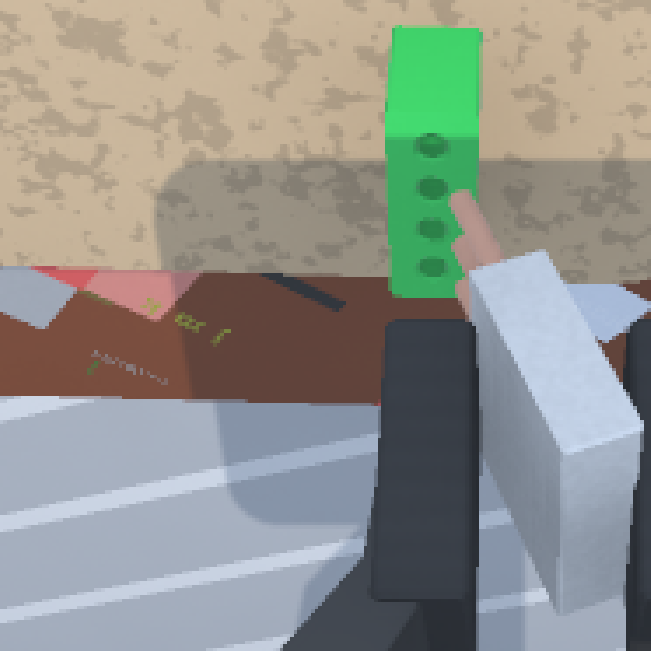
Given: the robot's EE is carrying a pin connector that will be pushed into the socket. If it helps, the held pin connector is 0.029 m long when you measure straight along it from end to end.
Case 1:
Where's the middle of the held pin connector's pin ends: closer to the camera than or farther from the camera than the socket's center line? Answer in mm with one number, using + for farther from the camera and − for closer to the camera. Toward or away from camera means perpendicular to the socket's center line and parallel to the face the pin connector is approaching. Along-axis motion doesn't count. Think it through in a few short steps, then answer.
Tip at (464,265), socket at (432,211)
Gap along the axis ≈ 8.4 mm
Pushed straight in, it lands at (466,195)
Its miss has a component of 17.7 px closer to the camera
Scale that way ≈ 8.04 px/mm
Offset = 17.7 / 8.04 = 2.2 mm
Final answer: -2.2
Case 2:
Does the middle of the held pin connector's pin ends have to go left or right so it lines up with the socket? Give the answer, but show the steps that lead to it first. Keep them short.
Tip at (464,265), socket at (432,211)
Gap along the axis ≈ 8.4 mm
Pushed straight in, it lands at (466,195)
Its miss has a component of 33.5 px right
Scale that way ≈ 11.29 px/mm
Offset = 33.5 / 11.29 = 3.0 mm
Final answer: left
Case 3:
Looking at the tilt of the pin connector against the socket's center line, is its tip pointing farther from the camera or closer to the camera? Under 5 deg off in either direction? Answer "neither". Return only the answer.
neither
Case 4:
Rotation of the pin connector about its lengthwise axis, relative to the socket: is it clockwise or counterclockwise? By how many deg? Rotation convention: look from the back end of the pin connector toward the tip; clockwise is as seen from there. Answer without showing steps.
counterclockwise, 3 deg
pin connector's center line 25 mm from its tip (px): (579,489)
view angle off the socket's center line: 45 deg
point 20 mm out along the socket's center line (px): (422,387)
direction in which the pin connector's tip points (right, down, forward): [-0.37, -0.70, 0.61]
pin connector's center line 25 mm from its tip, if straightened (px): (454,513)
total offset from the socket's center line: 3.7 mm
